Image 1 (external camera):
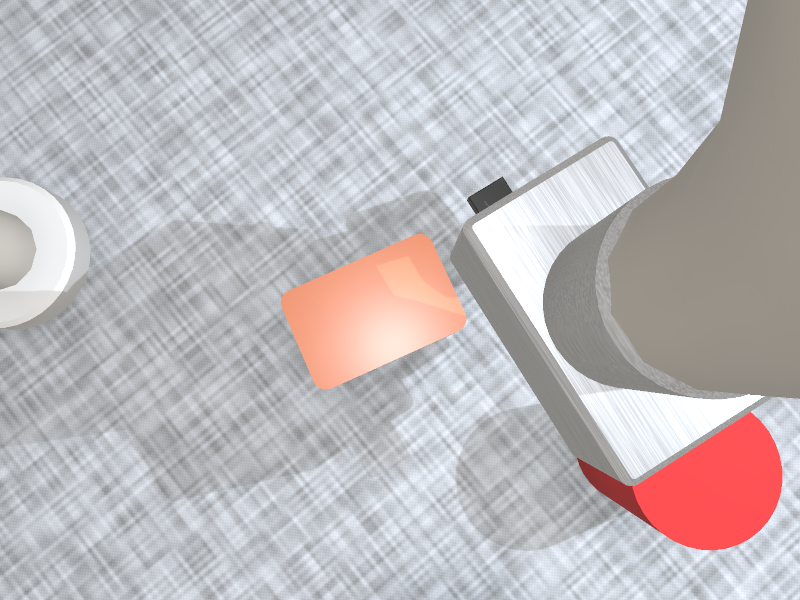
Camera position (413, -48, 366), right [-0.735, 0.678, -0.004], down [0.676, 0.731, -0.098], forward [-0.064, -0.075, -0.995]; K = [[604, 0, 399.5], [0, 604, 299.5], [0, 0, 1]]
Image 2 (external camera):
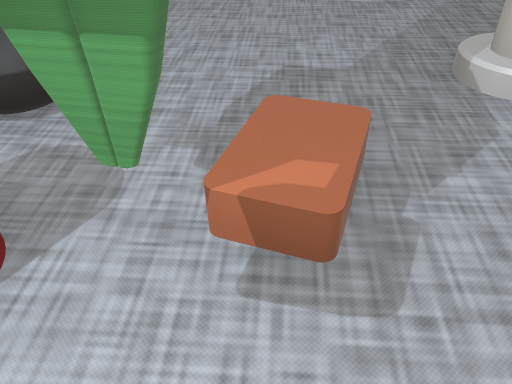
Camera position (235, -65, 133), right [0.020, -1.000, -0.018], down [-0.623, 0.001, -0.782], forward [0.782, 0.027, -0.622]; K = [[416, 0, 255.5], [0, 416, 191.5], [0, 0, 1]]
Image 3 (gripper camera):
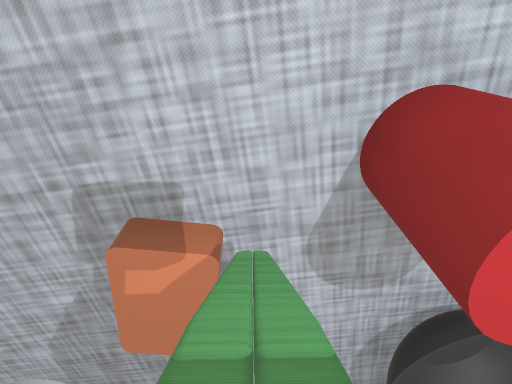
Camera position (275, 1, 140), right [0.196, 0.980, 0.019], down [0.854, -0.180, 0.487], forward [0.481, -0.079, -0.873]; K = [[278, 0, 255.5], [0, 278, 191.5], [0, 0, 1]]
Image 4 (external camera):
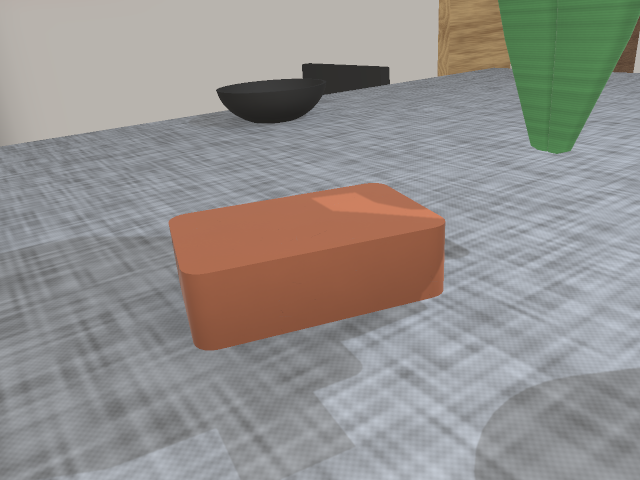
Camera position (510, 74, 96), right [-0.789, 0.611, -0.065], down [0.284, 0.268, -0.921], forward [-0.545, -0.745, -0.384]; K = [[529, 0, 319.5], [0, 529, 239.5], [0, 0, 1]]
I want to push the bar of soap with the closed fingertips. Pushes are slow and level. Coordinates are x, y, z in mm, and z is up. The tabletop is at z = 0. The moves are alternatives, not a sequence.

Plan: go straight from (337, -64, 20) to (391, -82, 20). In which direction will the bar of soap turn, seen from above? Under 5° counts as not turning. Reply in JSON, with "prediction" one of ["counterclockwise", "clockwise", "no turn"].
{"prediction": "counterclockwise"}

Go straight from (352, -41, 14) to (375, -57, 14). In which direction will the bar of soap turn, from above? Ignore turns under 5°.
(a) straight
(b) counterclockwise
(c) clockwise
a

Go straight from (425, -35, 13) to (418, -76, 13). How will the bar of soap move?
It slides, and turns clockwise by about 20° (seen from above).

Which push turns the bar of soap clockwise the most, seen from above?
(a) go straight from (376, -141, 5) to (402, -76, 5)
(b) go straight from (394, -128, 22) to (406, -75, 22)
(a)

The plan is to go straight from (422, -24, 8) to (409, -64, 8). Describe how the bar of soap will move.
It slides along with almost no turn.

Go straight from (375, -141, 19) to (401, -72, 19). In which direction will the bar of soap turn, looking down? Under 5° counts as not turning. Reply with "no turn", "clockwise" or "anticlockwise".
clockwise

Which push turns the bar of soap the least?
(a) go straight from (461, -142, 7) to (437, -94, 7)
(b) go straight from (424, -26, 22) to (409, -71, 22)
(b)

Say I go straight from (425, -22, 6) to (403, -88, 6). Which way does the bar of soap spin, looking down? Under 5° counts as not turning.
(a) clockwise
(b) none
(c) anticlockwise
b

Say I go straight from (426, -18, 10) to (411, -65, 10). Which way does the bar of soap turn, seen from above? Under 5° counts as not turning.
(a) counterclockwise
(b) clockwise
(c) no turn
c

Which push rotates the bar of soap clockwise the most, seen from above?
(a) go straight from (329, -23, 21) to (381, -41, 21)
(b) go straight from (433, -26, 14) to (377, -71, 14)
(a)
